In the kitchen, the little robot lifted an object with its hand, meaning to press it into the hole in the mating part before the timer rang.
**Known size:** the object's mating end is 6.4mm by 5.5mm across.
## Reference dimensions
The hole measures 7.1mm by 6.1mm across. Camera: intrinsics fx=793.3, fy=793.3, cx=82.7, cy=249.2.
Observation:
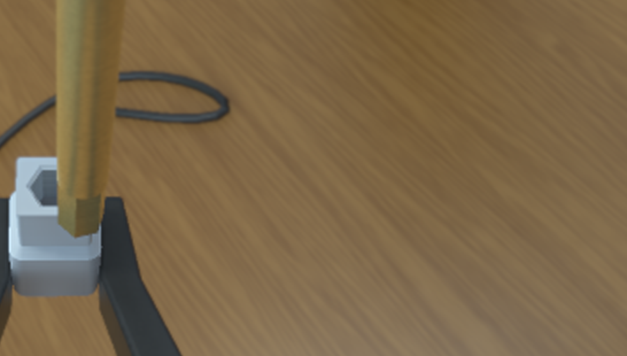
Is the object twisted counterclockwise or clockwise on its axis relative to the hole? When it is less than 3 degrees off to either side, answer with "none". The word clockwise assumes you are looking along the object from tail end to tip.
counterclockwise
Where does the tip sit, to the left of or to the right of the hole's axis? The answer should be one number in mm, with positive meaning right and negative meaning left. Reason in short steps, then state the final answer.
Tip at (80, 219), hole at (54, 185)
Gap along the axis ≈ 2.1 mm
Pushed straight in, it lands at (80, 227)
Its miss has a component of 26.3 px right
Scale that way ≈ 7.23 px/mm
Offset = 26.3 / 7.23 = 3.6 mm
Answer: 3.6
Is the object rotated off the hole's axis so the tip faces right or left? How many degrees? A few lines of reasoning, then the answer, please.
Tip at (80, 219)
30 mm back along its center line: (88, 64)
If it were straight, that would be at (88, 64)
The difference has a component of 0.0 px right
At about 9.9 px/mm, that's 0.0 / 9.9 = 0.0 mm
Its tail end leans asin(0.0 / 30) = 0° that way
Answer: 0 degrees
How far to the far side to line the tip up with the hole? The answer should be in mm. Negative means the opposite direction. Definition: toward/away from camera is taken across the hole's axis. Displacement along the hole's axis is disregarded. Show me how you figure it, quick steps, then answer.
Tip at (80, 219), hole at (54, 185)
Gap along the axis ≈ 2.1 mm
Pushed straight in, it lands at (80, 227)
Its miss has a component of 41.8 px to the near side
Scale that way ≈ 6.12 px/mm
Offset = 41.8 / 6.12 = 6.8 mm
Answer: 6.8
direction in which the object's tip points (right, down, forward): [-0.03, 0.49, 0.87]
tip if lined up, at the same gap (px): (54, 177)
